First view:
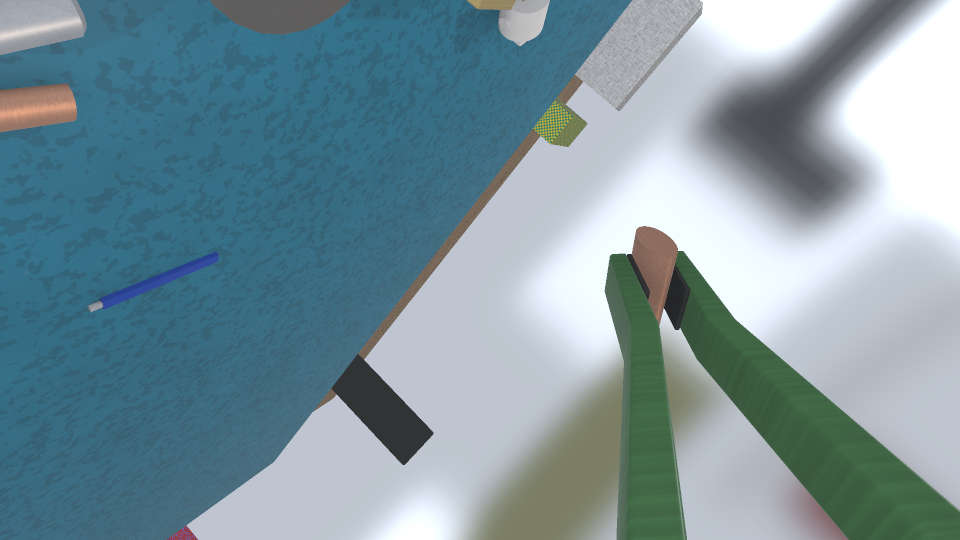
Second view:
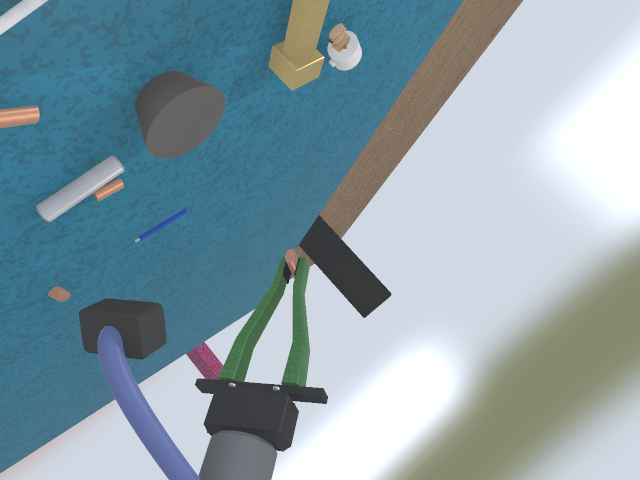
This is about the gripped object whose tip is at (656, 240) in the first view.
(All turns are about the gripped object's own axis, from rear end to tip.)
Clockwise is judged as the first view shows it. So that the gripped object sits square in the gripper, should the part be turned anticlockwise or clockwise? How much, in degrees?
Clockwise, 12°
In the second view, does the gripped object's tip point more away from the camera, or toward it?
Toward
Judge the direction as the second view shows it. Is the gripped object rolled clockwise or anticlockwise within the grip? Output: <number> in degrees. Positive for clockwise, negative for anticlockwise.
-12
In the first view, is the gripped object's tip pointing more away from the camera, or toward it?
Toward
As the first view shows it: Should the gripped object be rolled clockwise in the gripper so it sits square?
Yes
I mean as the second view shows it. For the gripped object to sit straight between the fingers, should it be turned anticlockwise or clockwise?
Clockwise
